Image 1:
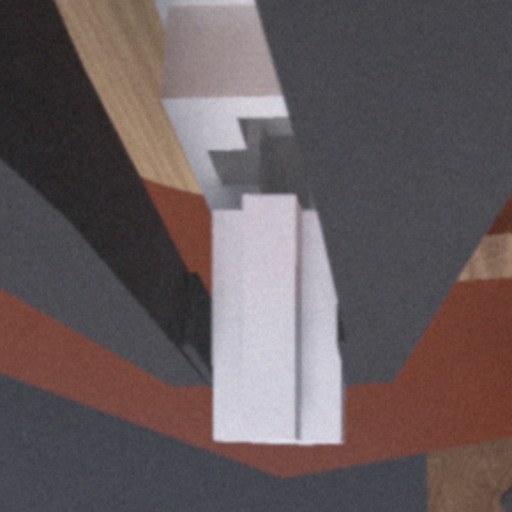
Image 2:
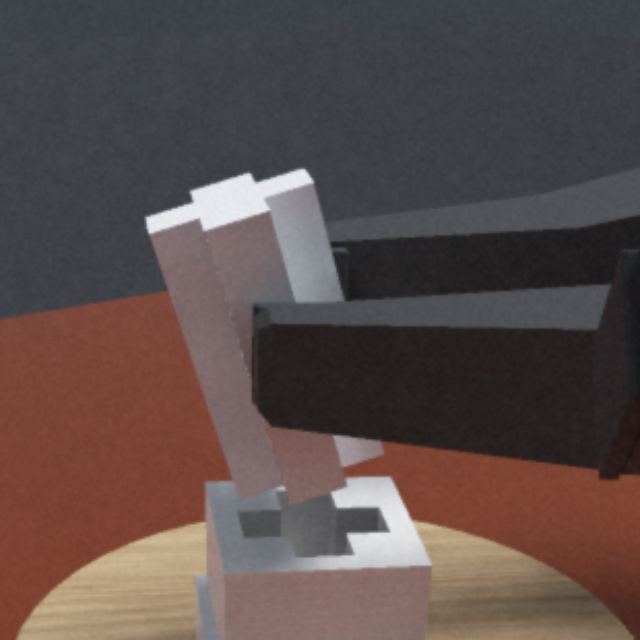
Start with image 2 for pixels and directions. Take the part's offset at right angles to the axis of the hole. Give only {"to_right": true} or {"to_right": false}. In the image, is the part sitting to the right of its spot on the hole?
{"to_right": false}

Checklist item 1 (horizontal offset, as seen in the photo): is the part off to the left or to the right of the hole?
Left

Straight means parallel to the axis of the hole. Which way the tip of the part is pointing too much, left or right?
It points too much to the right.

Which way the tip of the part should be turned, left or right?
It should be turned to the left.

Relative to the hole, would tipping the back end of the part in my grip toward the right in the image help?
Yes

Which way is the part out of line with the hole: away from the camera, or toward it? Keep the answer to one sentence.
It is out of line toward the camera.
